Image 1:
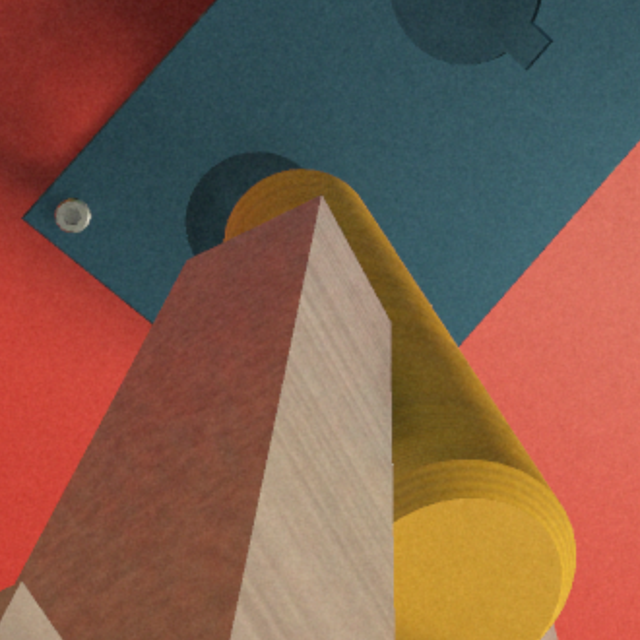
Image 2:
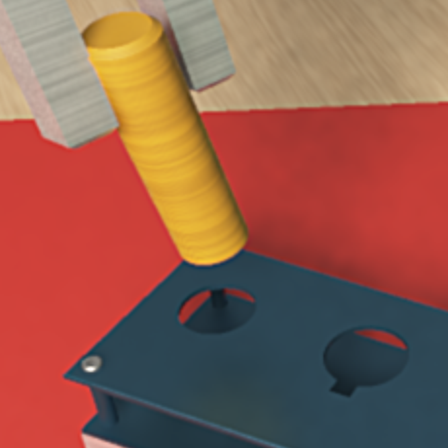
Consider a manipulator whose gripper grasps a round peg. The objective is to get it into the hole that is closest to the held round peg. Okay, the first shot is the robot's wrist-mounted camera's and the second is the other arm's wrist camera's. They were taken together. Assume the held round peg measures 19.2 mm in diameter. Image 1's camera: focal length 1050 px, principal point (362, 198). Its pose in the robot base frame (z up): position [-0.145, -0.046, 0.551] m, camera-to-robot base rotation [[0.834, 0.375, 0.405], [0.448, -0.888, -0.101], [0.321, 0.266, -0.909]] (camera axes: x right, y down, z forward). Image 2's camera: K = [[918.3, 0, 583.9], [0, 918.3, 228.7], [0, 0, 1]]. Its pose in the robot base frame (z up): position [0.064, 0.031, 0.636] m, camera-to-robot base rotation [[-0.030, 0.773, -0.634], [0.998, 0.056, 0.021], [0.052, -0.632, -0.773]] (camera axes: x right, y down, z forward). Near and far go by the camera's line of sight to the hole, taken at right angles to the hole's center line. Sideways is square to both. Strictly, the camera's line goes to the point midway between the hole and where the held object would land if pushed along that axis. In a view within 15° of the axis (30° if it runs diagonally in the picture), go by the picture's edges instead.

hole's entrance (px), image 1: (257, 222)
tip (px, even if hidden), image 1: (297, 235)
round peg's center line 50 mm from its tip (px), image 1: (382, 434)
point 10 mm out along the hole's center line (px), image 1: (261, 232)
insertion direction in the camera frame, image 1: [-0.16, -0.12, 0.98]
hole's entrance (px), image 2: (217, 308)
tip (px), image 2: (216, 243)
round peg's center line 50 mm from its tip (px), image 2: (150, 103)
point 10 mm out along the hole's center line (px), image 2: (213, 284)
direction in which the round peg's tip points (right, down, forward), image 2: [0.04, 0.70, 0.71]
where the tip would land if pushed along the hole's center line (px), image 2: (227, 314)
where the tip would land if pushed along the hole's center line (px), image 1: (279, 207)
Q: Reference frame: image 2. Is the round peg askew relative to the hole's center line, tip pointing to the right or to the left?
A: right
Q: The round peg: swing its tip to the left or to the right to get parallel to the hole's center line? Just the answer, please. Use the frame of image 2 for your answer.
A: left
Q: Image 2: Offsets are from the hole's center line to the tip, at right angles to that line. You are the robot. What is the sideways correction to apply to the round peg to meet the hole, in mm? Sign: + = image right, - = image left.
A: -2.5 mm
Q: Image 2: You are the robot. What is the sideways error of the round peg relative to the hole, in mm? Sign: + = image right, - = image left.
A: +2.5 mm
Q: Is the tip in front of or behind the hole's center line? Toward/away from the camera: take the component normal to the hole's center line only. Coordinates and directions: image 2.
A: in front
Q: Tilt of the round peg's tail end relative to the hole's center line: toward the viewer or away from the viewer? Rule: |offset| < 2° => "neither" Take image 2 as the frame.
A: toward
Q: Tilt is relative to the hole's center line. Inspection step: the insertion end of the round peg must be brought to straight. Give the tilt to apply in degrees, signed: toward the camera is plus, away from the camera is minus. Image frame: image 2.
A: 3°
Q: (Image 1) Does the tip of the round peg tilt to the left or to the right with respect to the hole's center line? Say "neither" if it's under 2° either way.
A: left
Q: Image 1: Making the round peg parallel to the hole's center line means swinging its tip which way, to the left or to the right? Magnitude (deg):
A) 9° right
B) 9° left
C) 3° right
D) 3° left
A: C
